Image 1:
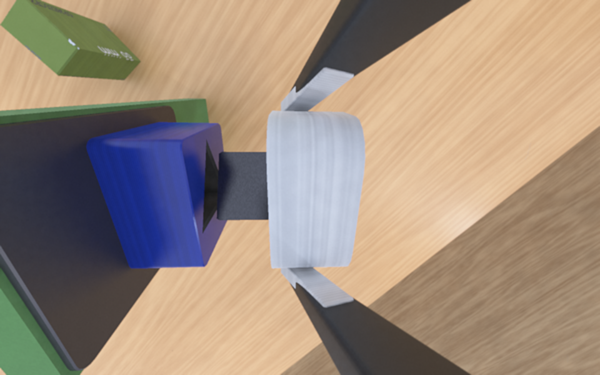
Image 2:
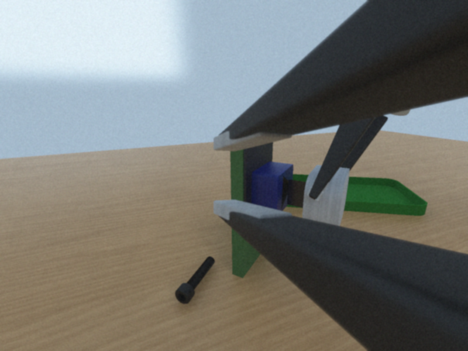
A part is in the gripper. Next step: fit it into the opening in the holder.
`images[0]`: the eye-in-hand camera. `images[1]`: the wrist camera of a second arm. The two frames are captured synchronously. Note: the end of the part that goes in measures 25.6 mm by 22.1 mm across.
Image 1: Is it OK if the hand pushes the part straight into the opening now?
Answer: Yes. It's lined up and straight, so guide it straight in.
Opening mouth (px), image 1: (213, 188)
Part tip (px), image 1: (223, 187)
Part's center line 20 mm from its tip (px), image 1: (273, 187)
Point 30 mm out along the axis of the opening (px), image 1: (287, 188)
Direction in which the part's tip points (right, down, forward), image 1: [-1.00, 0.00, -0.06]
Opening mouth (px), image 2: (285, 189)
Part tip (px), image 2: (289, 189)
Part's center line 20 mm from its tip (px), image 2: (311, 193)
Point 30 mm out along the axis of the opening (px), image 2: (317, 195)
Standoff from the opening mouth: 4.1 mm
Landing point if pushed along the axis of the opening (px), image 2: (285, 188)
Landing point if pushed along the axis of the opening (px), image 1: (212, 187)
